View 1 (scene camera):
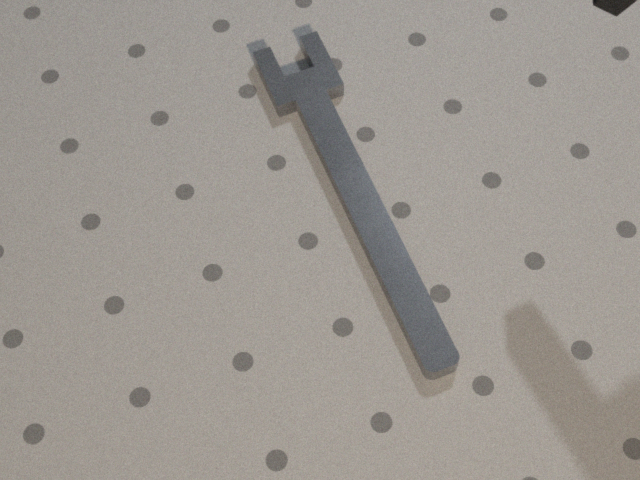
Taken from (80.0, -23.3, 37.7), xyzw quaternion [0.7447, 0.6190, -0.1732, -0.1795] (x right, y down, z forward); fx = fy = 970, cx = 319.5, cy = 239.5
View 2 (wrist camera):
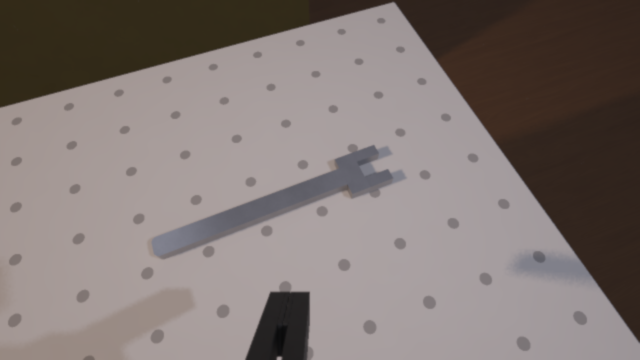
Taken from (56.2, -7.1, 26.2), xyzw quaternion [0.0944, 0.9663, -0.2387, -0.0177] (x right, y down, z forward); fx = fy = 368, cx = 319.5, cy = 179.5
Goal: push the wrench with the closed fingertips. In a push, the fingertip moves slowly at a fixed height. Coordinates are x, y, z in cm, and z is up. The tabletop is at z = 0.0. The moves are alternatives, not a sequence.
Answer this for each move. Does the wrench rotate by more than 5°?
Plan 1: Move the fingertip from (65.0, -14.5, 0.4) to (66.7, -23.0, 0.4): Yes
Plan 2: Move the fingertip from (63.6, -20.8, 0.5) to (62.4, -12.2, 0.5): Yes
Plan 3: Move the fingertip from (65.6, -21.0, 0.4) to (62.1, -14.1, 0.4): Yes
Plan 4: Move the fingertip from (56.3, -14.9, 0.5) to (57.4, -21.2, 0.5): Yes
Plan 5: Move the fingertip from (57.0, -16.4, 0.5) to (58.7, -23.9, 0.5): Yes
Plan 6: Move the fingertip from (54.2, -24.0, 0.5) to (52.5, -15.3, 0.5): Yes
